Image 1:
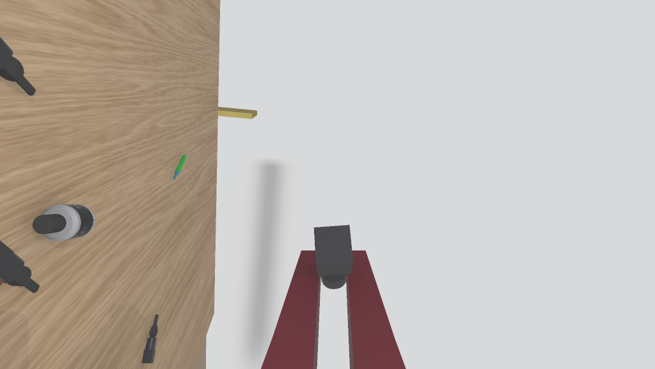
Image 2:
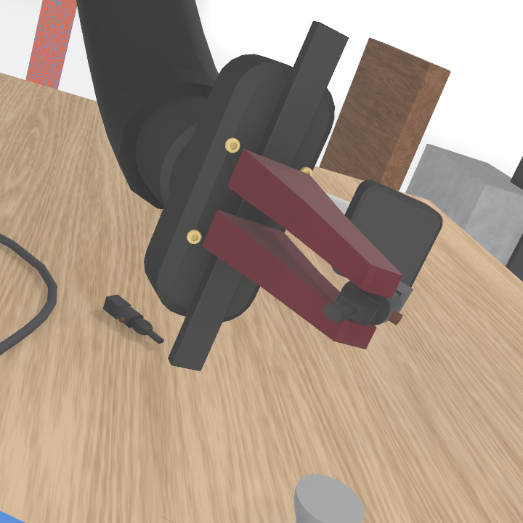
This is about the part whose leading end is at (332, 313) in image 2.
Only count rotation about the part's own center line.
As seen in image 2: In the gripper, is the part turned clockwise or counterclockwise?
Clockwise
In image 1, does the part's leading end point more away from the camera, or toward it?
Away
